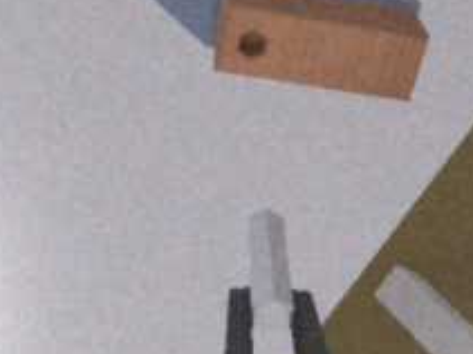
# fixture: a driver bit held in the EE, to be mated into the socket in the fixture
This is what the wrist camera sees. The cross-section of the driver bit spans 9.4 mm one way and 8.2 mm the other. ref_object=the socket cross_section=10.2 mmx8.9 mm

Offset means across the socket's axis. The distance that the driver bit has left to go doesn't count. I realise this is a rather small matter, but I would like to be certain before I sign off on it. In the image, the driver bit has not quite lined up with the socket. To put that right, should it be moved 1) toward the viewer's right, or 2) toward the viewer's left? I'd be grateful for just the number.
1
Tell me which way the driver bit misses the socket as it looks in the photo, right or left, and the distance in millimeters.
Left, 2 millimeters
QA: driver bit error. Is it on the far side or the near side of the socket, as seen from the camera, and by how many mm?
Far side, 7 mm
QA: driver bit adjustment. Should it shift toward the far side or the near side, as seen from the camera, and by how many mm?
Near side, 7 mm
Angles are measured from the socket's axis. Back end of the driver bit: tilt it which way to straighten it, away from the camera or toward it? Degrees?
Away from the camera, 6°
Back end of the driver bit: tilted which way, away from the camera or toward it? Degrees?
Toward the camera, 6°
